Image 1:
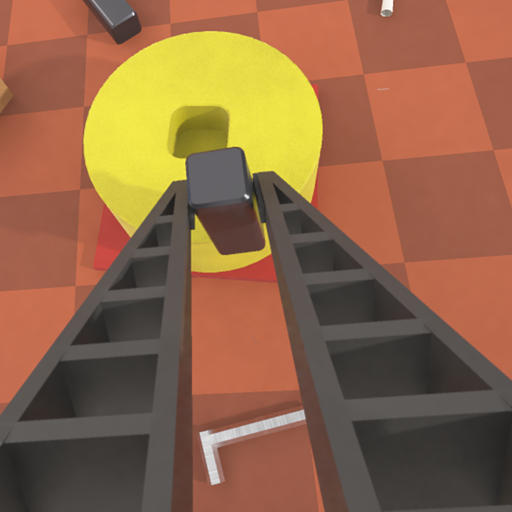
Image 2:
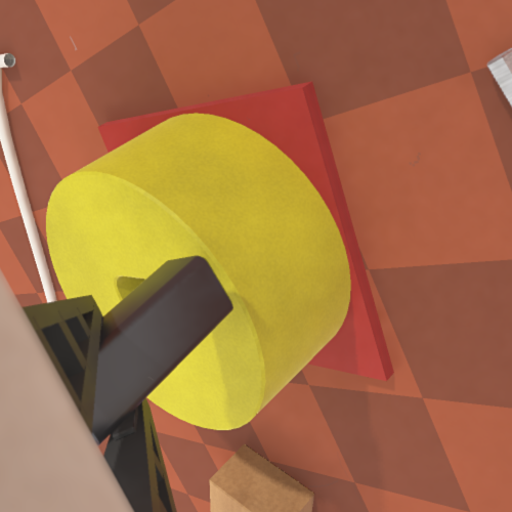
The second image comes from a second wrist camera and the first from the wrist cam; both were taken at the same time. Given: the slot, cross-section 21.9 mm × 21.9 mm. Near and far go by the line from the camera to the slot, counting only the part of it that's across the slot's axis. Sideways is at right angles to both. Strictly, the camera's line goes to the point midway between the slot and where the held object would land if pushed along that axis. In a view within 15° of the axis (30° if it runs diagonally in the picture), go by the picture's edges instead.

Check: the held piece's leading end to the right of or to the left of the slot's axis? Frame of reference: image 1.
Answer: right
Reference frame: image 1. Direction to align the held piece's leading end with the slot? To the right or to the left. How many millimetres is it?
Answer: 6.3 mm left
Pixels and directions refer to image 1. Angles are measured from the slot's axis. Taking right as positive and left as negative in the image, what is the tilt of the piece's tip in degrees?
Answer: 4°
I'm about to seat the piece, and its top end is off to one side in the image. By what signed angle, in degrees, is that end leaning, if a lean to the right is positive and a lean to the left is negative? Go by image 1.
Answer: -4°
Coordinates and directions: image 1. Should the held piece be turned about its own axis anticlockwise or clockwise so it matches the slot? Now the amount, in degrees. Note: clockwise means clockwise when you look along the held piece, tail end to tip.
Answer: 10° clockwise
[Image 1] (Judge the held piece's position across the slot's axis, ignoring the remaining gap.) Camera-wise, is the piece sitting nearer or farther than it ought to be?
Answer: nearer
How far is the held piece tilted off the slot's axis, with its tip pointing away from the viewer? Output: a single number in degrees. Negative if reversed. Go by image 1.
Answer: 0
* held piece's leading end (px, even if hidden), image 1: (239, 230)
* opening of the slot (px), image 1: (198, 130)
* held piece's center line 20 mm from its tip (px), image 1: (230, 209)
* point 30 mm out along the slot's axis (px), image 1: (186, 85)
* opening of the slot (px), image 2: (146, 311)
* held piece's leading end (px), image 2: (200, 283)
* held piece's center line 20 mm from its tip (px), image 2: (142, 338)
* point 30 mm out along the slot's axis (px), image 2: (67, 371)
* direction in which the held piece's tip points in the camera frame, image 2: [0.65, -0.57, 0.49]
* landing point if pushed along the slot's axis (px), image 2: (223, 265)
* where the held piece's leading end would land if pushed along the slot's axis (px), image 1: (241, 238)
